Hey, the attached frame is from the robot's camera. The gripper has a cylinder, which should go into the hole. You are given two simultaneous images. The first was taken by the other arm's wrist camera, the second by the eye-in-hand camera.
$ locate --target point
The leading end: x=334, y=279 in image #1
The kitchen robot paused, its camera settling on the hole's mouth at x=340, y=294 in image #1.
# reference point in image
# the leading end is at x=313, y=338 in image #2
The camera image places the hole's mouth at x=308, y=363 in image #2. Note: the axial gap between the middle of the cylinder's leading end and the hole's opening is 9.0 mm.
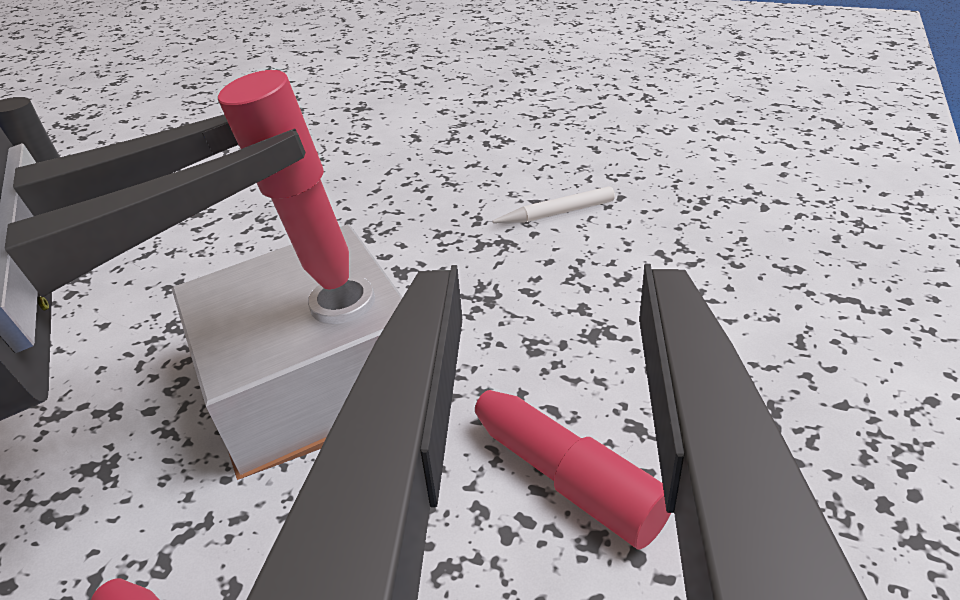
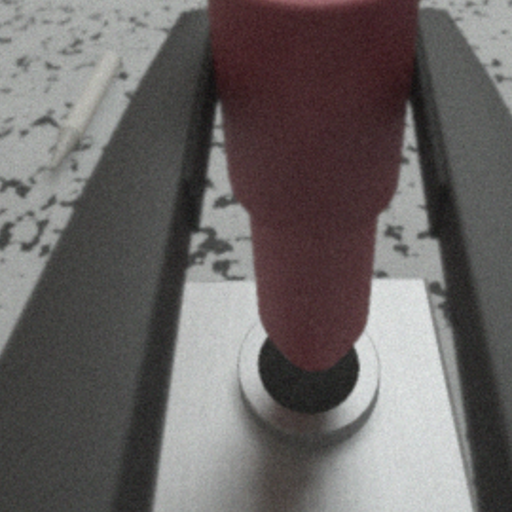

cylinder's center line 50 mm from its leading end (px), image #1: x=291, y=178
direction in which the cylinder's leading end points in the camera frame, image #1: [0.20, 0.74, 0.64]
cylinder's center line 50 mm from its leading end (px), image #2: x=312, y=164
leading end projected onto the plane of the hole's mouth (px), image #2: x=313, y=365
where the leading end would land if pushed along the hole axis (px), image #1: x=339, y=296

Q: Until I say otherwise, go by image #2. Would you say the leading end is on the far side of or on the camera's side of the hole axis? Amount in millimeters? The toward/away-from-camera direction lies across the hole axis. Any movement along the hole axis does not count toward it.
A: camera's side, 1 mm

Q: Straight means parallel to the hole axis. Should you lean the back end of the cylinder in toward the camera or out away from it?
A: away

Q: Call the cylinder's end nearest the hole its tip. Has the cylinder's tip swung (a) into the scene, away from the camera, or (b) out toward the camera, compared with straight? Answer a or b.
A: a

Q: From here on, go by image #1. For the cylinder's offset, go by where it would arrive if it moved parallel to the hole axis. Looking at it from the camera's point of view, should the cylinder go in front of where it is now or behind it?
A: behind
